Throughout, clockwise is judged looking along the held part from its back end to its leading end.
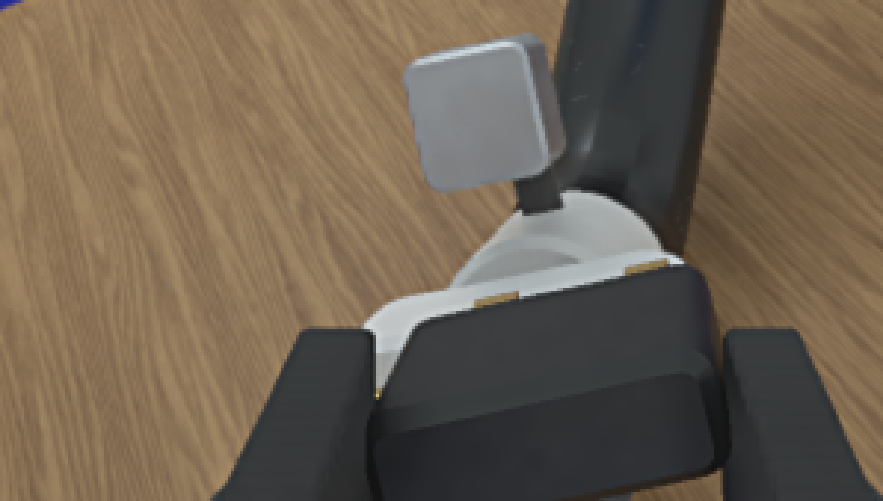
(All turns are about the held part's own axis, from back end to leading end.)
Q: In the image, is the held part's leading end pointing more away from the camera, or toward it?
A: away
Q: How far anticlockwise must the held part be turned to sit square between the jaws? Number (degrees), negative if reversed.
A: -14
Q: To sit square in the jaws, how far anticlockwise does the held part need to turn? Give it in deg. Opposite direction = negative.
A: -14
